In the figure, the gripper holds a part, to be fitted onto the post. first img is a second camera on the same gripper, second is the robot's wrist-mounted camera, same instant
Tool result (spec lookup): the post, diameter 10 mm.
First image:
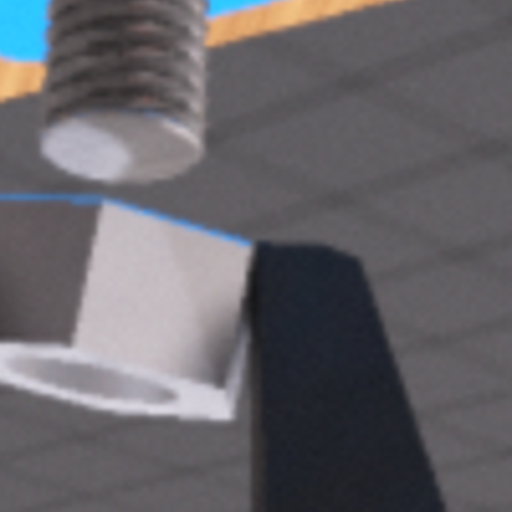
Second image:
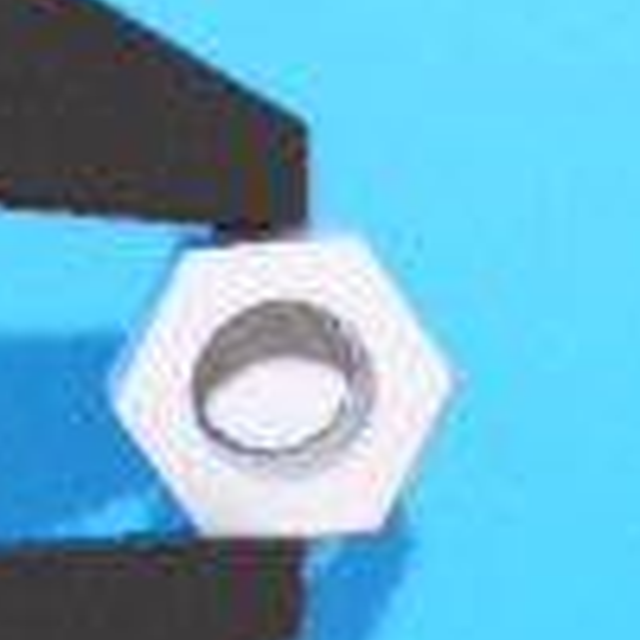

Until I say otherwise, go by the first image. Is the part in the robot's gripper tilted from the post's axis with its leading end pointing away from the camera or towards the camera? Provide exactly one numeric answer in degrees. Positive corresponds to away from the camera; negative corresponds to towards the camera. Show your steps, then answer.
If it were straight, the part would be seen about 68° from end-on
It's seen about 77° from end-on
Its tail end leans 77 - 68 = 9° away from the camera, so its leading end points towards the camera
=> -9

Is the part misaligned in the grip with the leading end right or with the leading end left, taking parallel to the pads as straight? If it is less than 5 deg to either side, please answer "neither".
right

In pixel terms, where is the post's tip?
(121, 151)

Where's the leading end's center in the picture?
(119, 237)

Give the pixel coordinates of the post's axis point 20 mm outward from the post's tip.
(107, 482)

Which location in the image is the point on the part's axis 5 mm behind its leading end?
(102, 321)

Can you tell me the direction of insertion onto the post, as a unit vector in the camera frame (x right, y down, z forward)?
[0.05, -0.91, 0.42]

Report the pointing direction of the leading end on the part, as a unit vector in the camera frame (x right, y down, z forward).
[0.20, -0.94, 0.27]

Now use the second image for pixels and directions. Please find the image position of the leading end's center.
(267, 367)

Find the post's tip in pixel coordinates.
(270, 369)

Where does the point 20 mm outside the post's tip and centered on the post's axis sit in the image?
(256, 368)

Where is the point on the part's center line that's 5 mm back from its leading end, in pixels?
(276, 381)

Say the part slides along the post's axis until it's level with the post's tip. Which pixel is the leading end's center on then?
(270, 368)

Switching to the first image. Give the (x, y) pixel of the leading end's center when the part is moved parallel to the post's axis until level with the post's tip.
(122, 152)

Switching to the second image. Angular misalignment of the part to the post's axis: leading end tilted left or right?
left

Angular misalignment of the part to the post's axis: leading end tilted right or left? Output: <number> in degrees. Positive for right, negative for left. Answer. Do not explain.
-8
